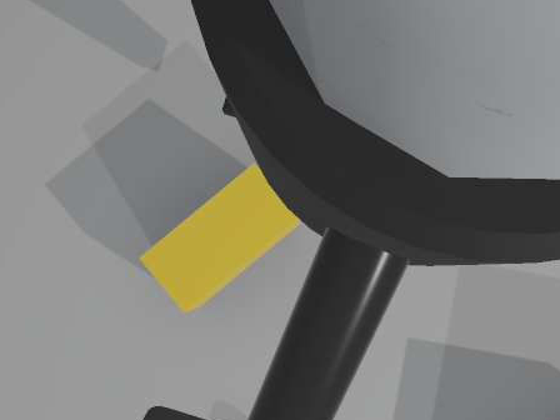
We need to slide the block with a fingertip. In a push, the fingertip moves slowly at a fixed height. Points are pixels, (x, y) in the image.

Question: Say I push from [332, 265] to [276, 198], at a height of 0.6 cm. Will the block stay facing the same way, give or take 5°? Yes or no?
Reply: No
